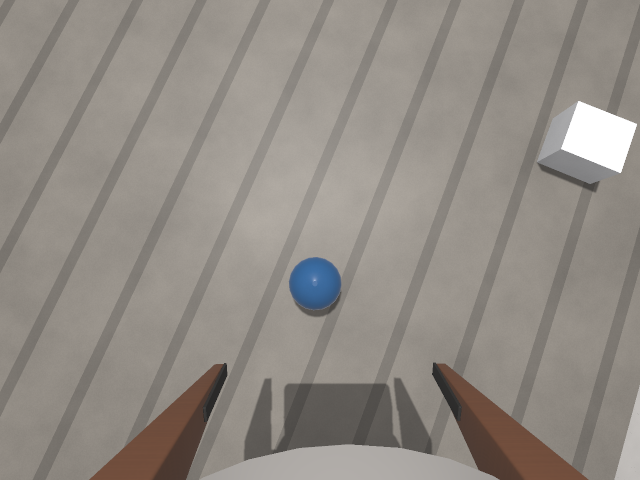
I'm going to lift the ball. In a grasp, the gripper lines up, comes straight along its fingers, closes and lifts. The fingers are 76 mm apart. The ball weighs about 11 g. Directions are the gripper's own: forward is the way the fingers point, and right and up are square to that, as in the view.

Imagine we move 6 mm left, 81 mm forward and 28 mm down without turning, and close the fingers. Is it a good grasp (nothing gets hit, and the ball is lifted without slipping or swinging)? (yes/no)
no
